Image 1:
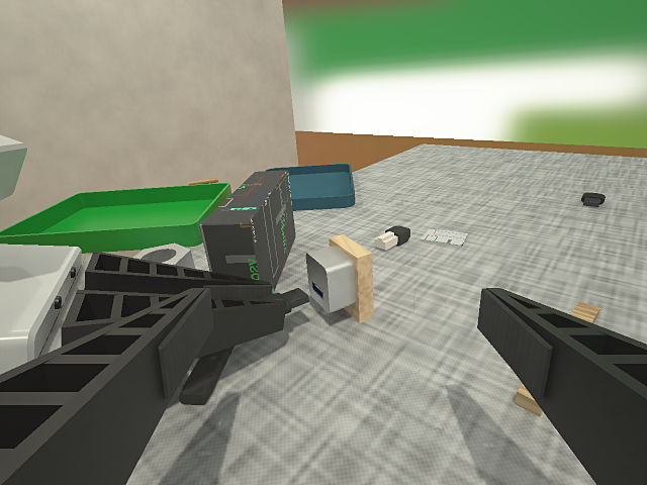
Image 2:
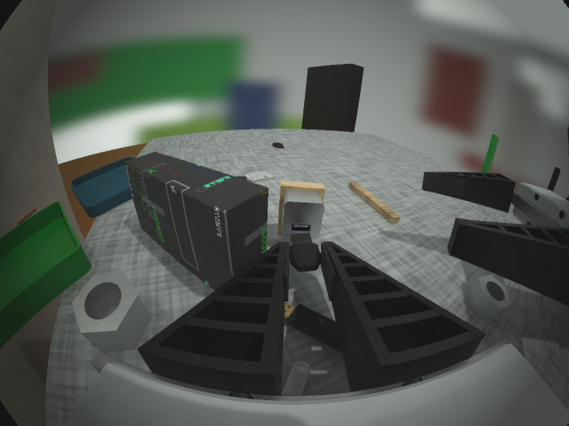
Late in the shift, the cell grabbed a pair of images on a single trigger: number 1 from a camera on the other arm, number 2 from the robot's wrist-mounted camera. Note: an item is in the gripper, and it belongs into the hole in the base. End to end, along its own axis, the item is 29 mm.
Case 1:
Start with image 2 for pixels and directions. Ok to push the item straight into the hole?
Not yet. Tilt the item's rear end 3° left, pivoting on its tip. Roll it 5° clockwise, as seen from its rear end. Shift the item 1.0 mm right. Then push it straight in.
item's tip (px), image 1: (303, 294)
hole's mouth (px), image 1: (317, 290)
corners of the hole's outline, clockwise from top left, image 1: (312, 281), (322, 291), (323, 299), (313, 289)
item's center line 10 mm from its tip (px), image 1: (287, 300)
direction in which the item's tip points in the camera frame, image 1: [0.85, -0.27, 0.45]
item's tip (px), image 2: (300, 235)
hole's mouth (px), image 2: (300, 227)
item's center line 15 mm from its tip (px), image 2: (303, 251)
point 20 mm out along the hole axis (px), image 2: (303, 247)
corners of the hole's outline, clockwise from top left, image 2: (291, 224), (310, 225), (309, 231), (291, 230)
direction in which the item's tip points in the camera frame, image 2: [-0.11, -0.53, 0.84]
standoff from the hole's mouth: 8.2 mm
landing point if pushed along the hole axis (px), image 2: (299, 228)
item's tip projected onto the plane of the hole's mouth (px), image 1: (317, 290)
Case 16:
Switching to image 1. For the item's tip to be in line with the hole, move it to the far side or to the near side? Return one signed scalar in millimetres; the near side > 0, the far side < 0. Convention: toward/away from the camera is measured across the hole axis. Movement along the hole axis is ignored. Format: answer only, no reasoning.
1.1
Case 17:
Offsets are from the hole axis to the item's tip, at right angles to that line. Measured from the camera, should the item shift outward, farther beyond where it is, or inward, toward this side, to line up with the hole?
Inward
